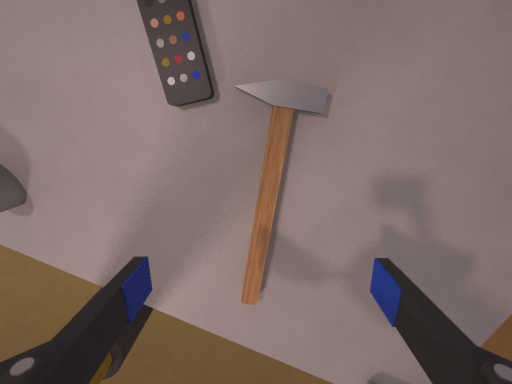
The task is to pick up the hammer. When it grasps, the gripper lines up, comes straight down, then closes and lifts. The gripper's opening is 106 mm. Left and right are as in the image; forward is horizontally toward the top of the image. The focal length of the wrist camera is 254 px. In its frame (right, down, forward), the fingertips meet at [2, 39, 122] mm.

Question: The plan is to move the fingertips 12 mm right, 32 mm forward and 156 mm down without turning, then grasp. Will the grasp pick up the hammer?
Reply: Yes
